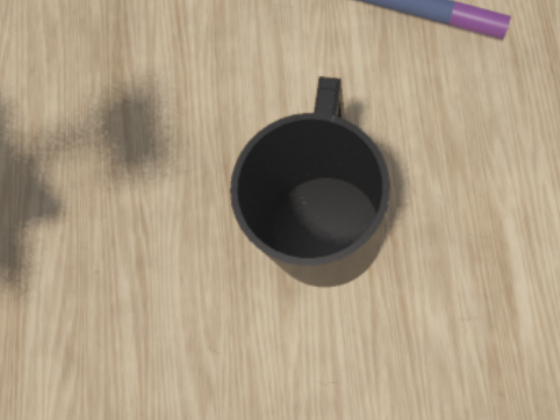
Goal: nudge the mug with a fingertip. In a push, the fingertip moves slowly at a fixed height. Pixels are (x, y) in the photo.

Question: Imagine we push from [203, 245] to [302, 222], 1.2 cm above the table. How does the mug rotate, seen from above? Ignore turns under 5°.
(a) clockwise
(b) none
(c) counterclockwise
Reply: b
